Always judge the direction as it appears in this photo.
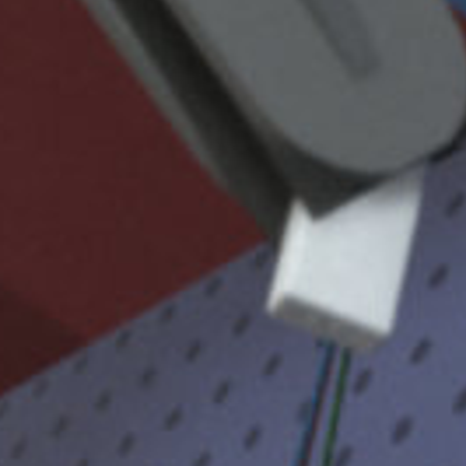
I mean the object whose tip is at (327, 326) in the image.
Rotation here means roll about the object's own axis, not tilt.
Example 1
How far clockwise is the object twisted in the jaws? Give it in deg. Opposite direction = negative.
-4.2
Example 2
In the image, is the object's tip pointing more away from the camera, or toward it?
Toward
